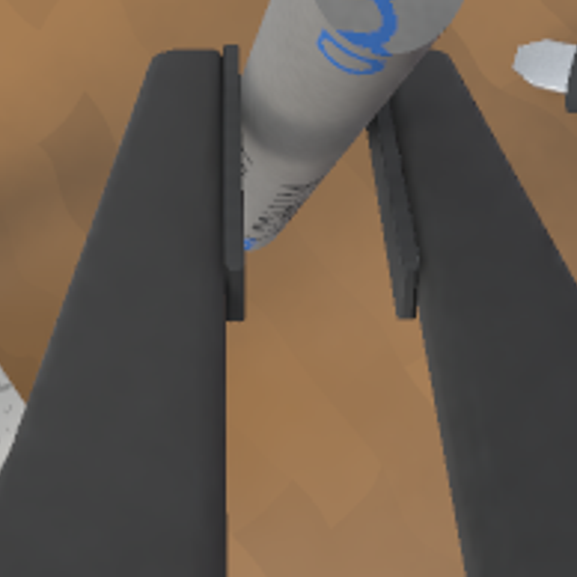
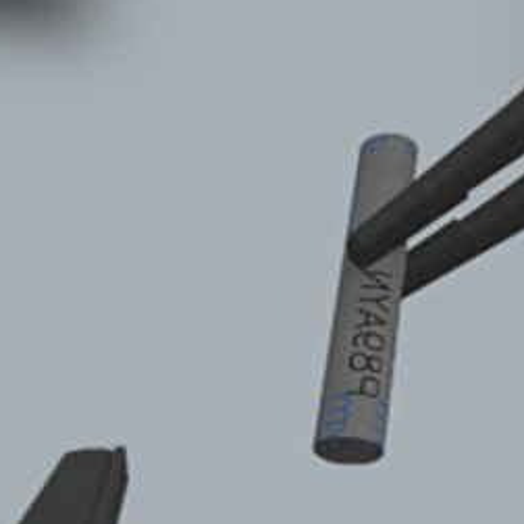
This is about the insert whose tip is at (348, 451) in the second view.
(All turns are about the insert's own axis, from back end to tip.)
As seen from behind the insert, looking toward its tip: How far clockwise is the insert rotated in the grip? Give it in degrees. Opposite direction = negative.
+5.3
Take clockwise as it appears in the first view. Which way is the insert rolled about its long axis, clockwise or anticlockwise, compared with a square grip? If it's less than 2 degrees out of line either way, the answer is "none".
Clockwise
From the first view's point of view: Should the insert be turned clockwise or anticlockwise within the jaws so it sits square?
Anticlockwise
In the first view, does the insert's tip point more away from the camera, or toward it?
Away
